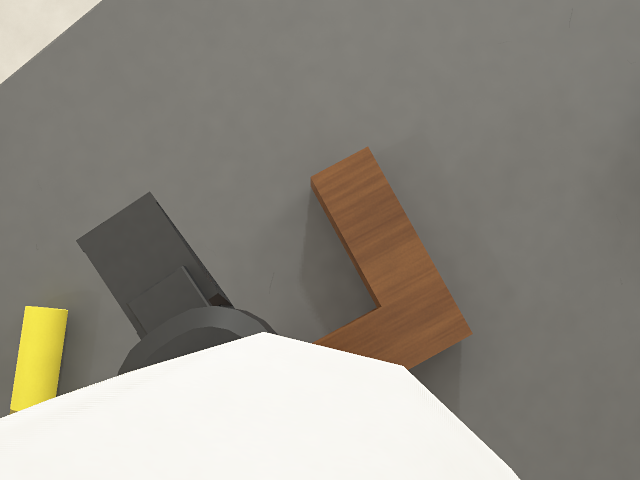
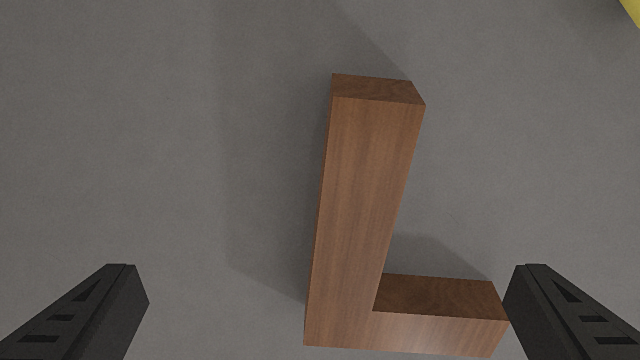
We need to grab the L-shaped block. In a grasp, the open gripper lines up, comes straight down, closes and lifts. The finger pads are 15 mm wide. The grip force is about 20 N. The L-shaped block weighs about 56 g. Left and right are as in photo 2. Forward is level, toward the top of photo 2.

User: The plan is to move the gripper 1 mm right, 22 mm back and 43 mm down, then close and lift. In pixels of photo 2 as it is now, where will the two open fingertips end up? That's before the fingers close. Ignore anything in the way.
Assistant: [206, 238] and [449, 238]

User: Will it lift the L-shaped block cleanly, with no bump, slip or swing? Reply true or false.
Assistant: true
